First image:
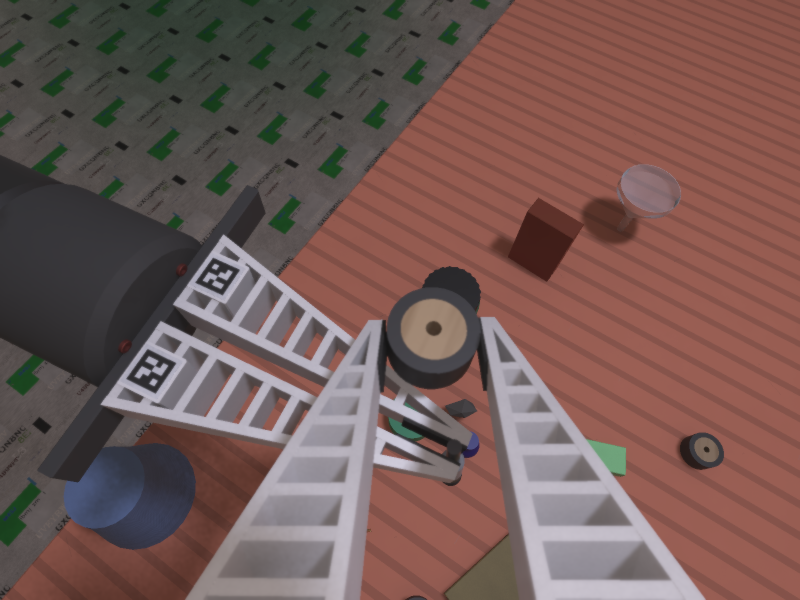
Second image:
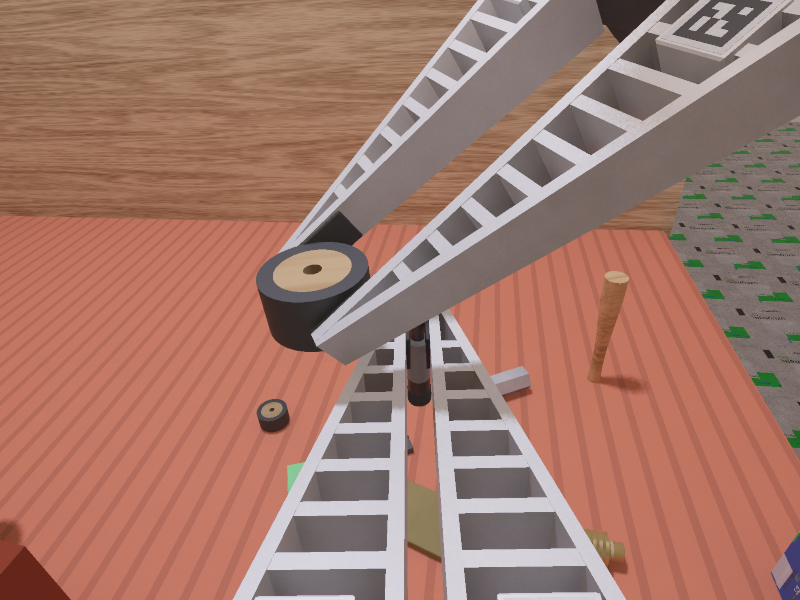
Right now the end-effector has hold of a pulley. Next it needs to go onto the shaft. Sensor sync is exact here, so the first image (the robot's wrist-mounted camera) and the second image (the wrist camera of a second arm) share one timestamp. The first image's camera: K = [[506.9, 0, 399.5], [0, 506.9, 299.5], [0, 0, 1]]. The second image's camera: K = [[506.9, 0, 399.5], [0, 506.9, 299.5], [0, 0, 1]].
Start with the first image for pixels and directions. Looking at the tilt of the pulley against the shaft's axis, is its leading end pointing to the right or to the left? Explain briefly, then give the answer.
Leading end at x=429, y=348
10 mm back along its center line: x=432, y=337
If it were straight, that would be at x=429, y=337
The difference has a component of 2.7 px to the right
At about 2.98 px/mm, that's 2.7 / 2.98 = 0.9 mm
Its back end leans asin(0.9 / 10) = 5° that way, so its leading end points to the left
=> left
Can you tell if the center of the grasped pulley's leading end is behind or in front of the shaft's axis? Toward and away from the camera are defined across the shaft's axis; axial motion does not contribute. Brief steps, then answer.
The first image: leading end at x=429, y=348, shaft at x=454, y=446
The second image: leading end at x=323, y=319, shaft at x=416, y=283
Let g be the gap along the axis, d the offset away from the first image's camera, and s the offset to the right in the first image
s ≈ -9.1 mm
In the first image it looks 31.6 mm out along the axis: 0.2 g + 0.97 d + 0.13 s = 31.6
In the second image it looks -9.4 mm out along the axis: 0.78 g - 0.23 d + 0.58 s = -9.4
Solving: g = 4.4 mm, d = 32.9 mm
=> behind
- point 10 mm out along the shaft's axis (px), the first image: x=455, y=440
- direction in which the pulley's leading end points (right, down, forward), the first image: [-0.03, 0.46, 0.89]
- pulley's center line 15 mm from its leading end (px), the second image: x=313, y=275
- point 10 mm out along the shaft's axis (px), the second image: x=415, y=258
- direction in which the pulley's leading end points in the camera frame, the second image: [0.08, 0.81, 0.58]
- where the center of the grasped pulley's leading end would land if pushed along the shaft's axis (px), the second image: x=325, y=329
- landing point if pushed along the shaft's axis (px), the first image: x=429, y=352
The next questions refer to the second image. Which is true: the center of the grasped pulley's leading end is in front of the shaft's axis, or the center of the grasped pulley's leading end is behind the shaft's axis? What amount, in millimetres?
in front, 17.2 mm
